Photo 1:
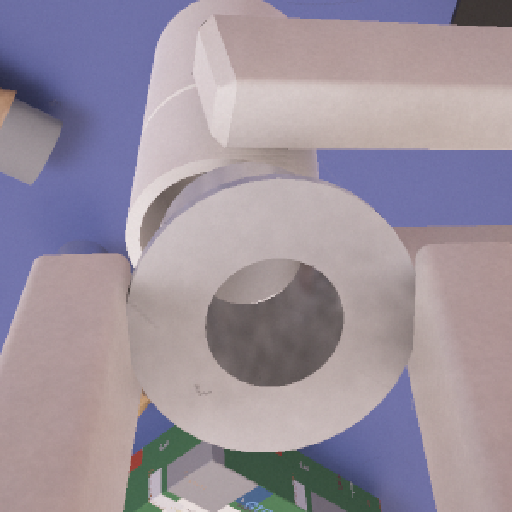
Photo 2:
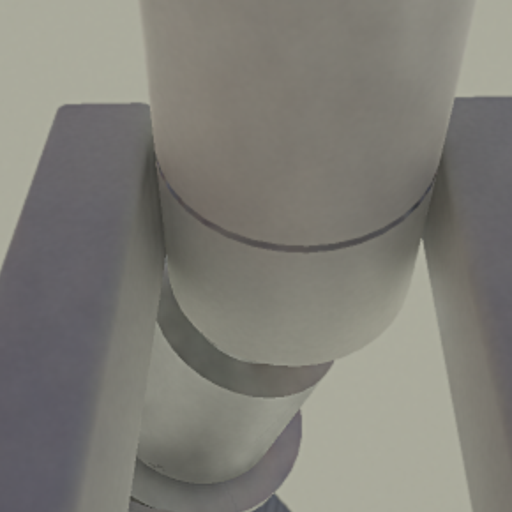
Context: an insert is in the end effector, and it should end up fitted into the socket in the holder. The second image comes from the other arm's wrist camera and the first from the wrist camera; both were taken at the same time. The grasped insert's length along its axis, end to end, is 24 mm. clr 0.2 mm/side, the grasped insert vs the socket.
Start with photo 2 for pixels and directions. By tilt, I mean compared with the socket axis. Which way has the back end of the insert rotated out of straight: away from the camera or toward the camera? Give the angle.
Toward the camera, 5°

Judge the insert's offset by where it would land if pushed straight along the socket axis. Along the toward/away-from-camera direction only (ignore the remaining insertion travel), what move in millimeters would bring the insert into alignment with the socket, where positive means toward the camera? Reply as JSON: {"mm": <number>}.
{"mm": -2.5}

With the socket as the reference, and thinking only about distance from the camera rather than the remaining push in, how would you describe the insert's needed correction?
Further from the camera

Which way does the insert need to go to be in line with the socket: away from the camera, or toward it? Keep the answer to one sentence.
It needs to go away from the camera.

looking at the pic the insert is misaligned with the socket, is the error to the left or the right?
to the left

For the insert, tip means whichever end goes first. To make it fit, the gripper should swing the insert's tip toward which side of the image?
Left

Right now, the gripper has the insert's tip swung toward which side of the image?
Right

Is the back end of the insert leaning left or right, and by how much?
Left, 20°
